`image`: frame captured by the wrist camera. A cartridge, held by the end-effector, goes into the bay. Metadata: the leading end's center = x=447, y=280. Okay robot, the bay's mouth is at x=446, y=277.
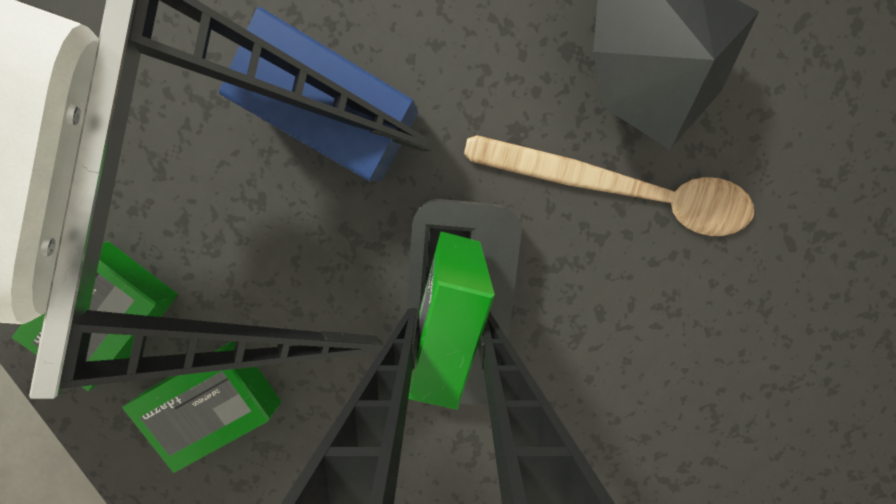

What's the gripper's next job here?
Tilt the cartridge's back end 7° up in the image, pivoting on its leading end. Twist it 10° counterclockwise, as seen from its back end. Move the cartridge 0.6 mm left. Then slide it straight in.
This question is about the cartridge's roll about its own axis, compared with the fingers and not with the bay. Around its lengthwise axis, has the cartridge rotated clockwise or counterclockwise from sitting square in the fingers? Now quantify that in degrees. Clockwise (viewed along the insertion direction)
Clockwise, 15°
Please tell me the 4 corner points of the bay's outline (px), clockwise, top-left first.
x=429, y=228, x=471, y=232, x=462, y=324, x=422, y=320
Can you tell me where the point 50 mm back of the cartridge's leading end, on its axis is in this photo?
x=447, y=334
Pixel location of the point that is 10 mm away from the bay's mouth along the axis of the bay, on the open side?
x=446, y=282
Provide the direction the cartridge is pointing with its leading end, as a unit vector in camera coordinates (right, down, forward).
[0.00, -0.30, 0.95]
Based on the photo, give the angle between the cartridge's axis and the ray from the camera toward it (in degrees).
21°
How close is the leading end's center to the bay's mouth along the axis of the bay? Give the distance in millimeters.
Unclear from nearly end-on: roughly 0 to 17 mm. A side view would settle it.
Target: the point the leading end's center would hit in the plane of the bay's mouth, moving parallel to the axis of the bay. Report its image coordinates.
x=447, y=277
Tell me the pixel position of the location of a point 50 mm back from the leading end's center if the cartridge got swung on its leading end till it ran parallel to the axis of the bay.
x=449, y=317
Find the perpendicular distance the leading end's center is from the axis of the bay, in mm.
0.6 mm
